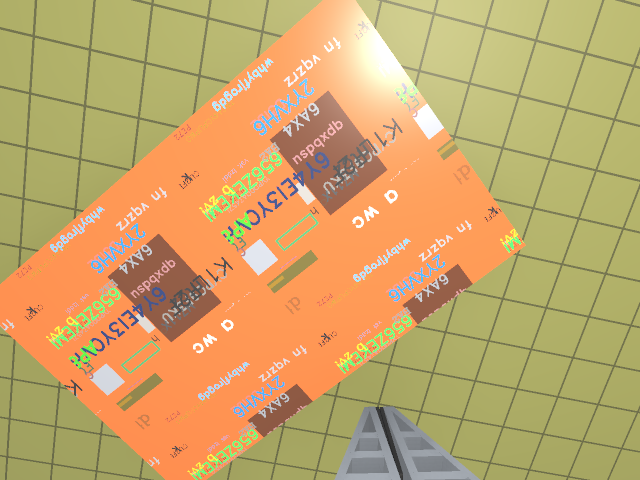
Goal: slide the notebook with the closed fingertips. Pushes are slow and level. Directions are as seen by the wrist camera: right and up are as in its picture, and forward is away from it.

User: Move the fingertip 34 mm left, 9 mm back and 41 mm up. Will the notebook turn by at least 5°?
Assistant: No.
